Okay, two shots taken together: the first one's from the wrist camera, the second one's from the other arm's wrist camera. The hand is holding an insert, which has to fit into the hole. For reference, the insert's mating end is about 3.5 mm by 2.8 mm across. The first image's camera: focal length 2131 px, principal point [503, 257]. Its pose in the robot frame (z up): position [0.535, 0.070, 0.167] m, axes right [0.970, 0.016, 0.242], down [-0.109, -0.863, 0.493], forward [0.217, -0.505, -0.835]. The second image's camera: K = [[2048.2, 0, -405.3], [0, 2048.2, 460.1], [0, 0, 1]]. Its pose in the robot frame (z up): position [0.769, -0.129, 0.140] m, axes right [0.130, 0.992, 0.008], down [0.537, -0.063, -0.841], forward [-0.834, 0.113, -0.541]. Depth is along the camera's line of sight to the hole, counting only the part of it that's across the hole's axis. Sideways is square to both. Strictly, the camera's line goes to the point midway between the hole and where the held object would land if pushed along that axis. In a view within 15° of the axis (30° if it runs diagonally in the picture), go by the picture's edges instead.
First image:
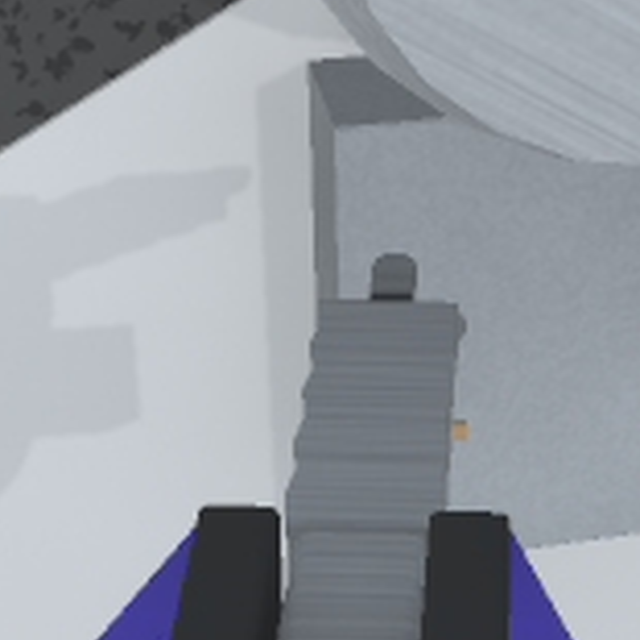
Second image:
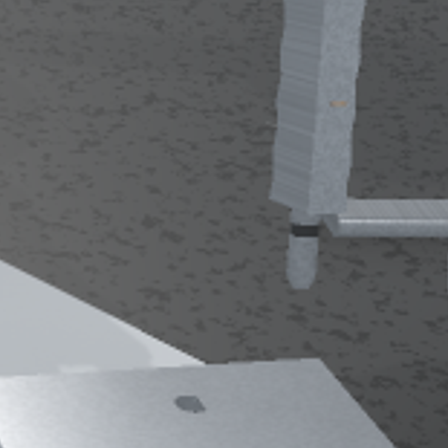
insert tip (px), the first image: [396, 260]
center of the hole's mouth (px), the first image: [444, 328]
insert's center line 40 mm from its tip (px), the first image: [358, 587]
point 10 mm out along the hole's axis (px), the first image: [470, 391]
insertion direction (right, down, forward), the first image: [-0.24, -0.49, 0.84]
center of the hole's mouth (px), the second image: [191, 403]
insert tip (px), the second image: [300, 287]
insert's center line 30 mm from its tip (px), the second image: [321, 34]
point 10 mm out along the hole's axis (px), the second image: [205, 331]
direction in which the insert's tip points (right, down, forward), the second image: [0.03, 0.95, 0.31]
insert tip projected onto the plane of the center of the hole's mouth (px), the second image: [282, 369]
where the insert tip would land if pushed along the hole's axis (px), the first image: [368, 191]

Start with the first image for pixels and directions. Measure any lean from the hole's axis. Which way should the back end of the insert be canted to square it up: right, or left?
It should be canted right.

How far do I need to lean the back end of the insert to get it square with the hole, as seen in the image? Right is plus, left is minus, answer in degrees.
14.2°

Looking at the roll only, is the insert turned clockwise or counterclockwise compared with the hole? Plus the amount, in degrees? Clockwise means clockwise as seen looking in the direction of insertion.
Hard to tell from this view: somewhere between 12.0 degrees clockwise and 17.0 degrees counterclockwise. I'd look again from closer, or from another side.

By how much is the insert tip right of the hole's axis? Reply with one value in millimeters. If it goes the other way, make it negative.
-1.6

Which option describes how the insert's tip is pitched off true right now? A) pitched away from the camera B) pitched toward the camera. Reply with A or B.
A

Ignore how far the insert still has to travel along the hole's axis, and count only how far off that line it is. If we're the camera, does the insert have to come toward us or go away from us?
away from us

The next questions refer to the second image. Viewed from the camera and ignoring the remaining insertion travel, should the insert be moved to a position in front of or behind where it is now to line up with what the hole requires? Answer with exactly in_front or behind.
in_front
